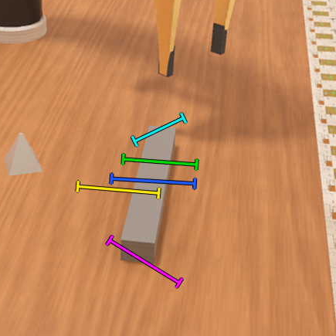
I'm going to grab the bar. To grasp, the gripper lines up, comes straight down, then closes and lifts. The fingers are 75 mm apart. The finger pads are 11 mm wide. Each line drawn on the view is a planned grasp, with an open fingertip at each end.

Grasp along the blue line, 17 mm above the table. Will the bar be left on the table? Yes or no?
No
